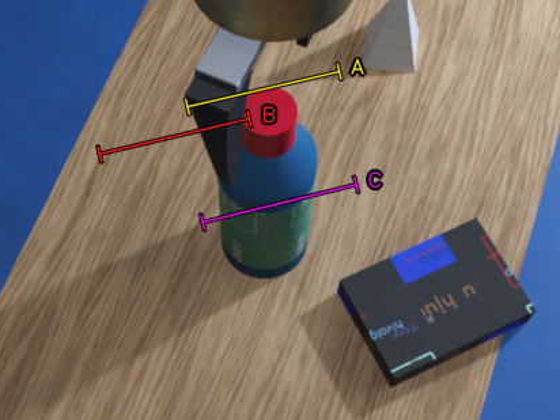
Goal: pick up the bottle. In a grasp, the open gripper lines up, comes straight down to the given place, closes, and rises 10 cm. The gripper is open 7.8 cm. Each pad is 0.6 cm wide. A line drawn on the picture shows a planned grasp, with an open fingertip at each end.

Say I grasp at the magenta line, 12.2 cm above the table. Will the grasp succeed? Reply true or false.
false
